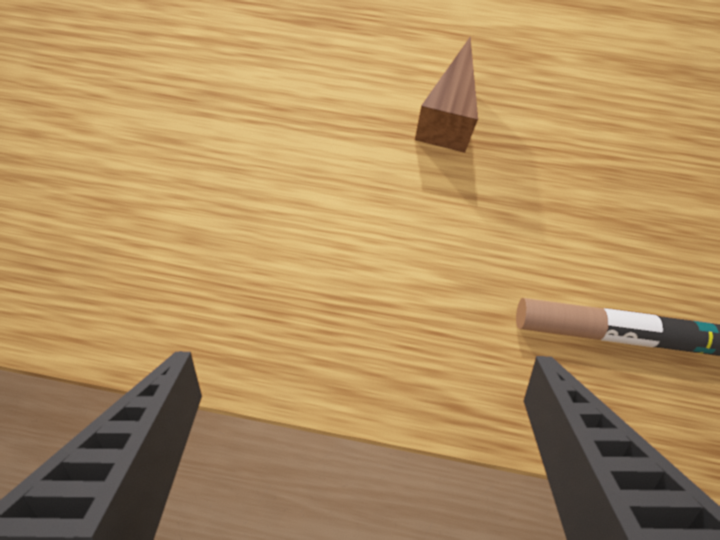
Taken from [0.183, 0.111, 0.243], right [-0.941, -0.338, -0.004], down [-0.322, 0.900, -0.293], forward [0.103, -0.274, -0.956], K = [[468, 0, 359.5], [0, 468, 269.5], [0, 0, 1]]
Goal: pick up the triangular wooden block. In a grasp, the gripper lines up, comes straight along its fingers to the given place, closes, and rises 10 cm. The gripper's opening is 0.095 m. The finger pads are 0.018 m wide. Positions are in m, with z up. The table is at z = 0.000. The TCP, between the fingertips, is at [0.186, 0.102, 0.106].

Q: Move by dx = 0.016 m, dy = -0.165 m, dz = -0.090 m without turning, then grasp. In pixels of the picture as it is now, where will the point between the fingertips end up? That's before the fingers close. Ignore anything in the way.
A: [433, 100]

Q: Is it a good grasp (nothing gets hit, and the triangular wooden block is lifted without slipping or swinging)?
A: Yes

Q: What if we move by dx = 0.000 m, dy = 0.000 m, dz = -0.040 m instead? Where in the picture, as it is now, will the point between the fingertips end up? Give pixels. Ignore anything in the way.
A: [362, 385]

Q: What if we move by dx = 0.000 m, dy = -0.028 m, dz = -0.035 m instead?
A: [387, 312]

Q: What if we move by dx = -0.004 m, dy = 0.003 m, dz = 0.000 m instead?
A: [371, 390]

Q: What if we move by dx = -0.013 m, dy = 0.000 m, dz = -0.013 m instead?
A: [401, 394]
